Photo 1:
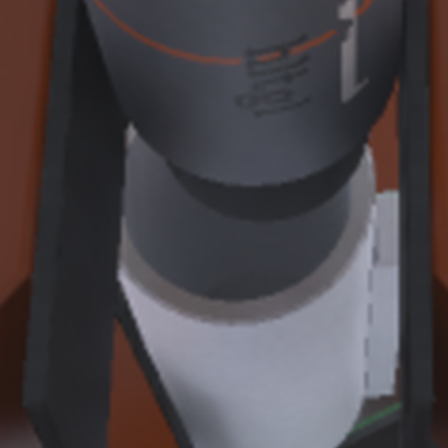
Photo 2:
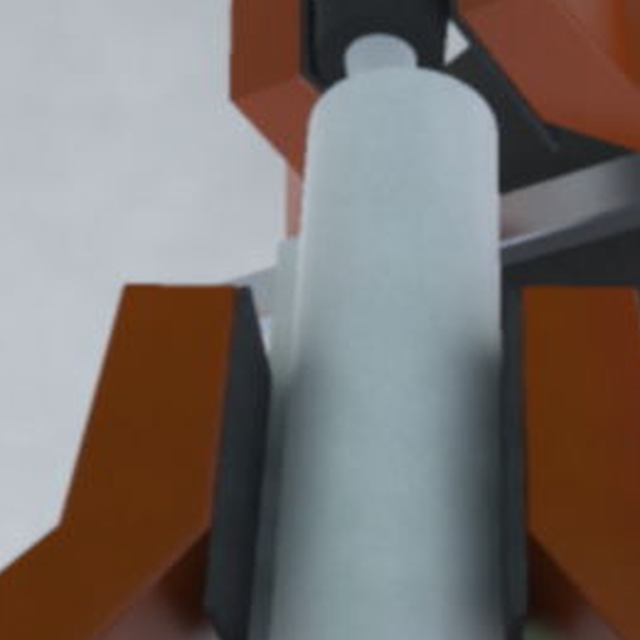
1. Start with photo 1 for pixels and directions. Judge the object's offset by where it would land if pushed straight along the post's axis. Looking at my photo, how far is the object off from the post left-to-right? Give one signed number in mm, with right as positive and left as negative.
-2 mm

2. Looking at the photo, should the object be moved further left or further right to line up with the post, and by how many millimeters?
Further right, 2 mm

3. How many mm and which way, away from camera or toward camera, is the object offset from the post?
1 mm toward the camera.
